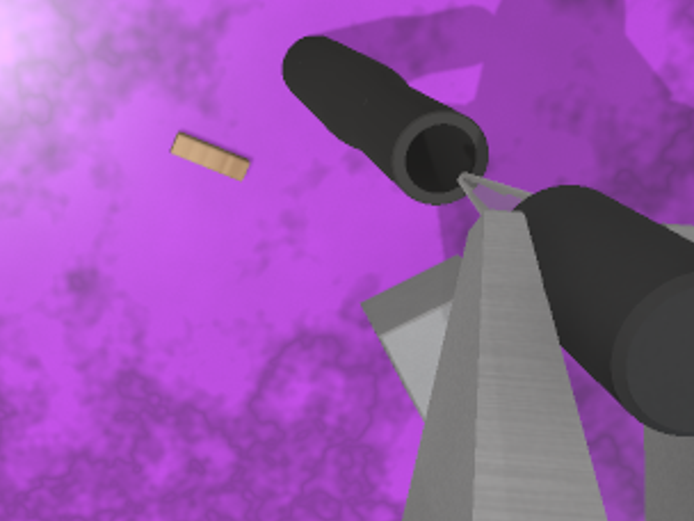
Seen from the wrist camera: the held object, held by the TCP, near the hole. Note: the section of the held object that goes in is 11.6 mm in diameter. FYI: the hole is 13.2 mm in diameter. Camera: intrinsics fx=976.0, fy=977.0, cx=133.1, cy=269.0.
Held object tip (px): (464, 179)
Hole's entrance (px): (440, 158)
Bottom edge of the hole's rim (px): (437, 193)
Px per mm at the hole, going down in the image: 5.3
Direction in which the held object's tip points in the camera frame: [0.03, -0.30, 0.95]
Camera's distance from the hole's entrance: 19.3 cm
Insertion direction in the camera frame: [0.03, -0.30, 0.95]
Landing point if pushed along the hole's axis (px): (441, 162)

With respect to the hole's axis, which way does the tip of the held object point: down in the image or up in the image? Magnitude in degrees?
0 degrees

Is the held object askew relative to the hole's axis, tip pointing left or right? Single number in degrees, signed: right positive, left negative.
0
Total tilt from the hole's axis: 0 degrees
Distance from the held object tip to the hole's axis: 1 mm
